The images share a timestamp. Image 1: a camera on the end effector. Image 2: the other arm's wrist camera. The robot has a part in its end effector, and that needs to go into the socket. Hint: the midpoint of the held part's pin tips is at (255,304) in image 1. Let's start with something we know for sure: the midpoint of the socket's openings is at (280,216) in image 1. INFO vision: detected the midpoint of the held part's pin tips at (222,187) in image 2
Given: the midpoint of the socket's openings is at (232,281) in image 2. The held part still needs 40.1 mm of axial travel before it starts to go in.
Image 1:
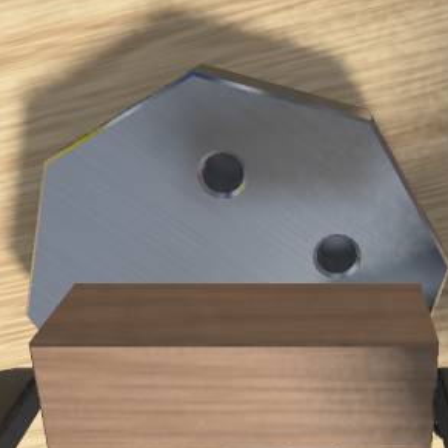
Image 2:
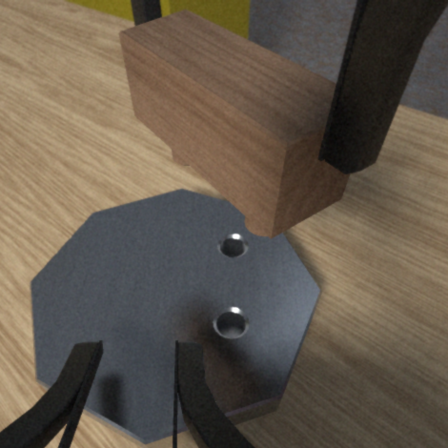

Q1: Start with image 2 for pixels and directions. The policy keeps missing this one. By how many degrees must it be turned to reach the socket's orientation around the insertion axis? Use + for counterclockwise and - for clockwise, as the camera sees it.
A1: -37.7°
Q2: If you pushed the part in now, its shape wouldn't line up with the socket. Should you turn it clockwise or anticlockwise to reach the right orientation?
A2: Turn it clockwise.
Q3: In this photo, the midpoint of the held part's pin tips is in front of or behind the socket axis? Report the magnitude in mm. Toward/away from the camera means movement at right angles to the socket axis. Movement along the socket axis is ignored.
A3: 0 mm
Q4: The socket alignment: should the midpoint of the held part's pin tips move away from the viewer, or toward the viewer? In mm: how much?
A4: 0 mm
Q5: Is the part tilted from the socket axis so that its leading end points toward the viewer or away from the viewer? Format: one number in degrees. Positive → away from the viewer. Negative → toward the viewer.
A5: -0.1
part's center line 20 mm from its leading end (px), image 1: (244,363)
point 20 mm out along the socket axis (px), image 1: (275,249)
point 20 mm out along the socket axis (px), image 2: (233,242)
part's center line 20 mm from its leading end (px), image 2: (223,111)
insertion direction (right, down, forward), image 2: [0.09, 0.58, 0.81]
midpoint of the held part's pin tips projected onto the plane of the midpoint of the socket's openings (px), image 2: (222,279)
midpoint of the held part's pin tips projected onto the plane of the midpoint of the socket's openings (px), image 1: (270,226)
